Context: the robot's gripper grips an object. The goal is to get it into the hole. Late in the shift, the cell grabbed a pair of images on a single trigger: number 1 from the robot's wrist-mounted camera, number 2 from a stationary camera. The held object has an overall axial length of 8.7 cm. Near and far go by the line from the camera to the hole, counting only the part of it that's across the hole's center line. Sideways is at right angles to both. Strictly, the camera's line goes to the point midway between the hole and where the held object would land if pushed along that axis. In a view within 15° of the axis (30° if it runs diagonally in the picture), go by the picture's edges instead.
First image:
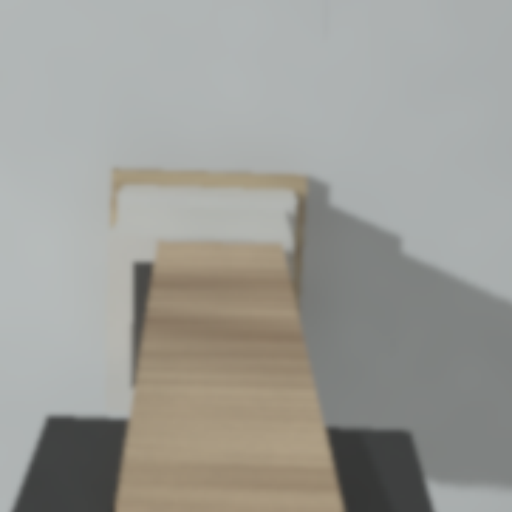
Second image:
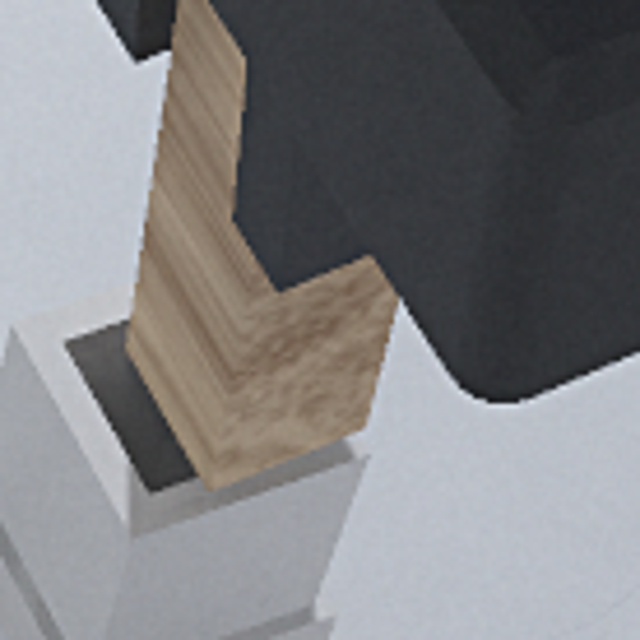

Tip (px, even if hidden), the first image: (217,300)
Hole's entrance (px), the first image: (196,328)
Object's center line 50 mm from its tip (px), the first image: (221,433)
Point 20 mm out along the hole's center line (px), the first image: (191,361)
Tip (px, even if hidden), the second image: (244,391)
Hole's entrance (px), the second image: (188,387)
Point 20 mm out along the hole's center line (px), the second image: (217,290)
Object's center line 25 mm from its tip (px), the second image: (266,281)
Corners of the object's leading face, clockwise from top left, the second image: (136,355), (275,299), (353,428), (211,486)
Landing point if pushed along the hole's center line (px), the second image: (242,397)
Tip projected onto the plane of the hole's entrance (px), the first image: (217,298)
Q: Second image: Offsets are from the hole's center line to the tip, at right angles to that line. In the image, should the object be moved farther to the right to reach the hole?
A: No
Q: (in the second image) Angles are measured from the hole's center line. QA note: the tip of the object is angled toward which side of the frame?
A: Right
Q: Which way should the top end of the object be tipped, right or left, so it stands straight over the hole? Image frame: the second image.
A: It should be tipped right.
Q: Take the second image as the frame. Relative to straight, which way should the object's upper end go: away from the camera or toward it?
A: Its upper end should go away from the camera.
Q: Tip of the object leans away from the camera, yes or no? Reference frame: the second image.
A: Yes
